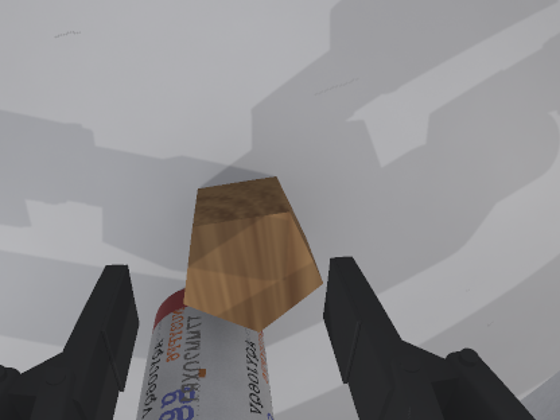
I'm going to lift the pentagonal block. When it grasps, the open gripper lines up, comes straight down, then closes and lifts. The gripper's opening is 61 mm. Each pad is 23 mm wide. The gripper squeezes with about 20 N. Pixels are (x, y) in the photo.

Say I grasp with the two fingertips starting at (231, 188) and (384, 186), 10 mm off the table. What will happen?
A finger hits the pentagonal block on the way in.
